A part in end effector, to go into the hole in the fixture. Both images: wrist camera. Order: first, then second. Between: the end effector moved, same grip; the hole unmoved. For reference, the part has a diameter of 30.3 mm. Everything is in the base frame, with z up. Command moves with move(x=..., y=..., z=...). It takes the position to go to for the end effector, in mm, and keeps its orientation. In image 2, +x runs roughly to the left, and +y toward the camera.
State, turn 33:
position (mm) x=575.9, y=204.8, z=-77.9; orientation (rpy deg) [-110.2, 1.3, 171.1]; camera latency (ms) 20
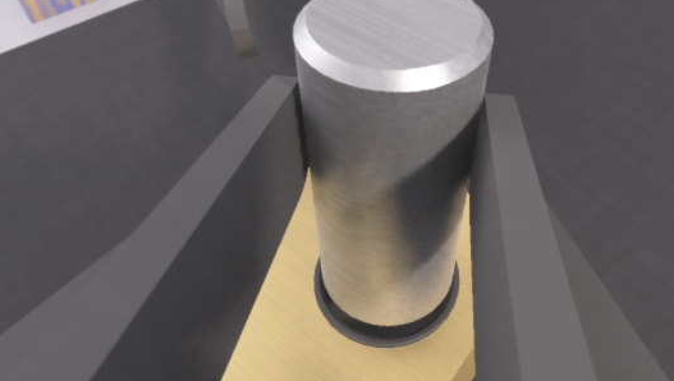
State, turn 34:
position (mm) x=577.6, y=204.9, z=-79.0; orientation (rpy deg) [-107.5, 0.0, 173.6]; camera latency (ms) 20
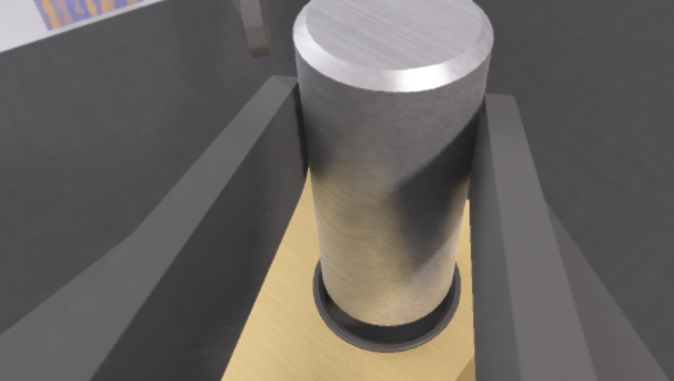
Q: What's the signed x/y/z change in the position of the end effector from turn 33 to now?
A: x=1.7, y=0.1, z=-1.1
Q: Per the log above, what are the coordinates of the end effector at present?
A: x=577.6, y=204.9, z=-79.0
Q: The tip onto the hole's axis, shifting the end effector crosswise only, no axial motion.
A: move(x=577.7, y=204.8, z=-79.0)
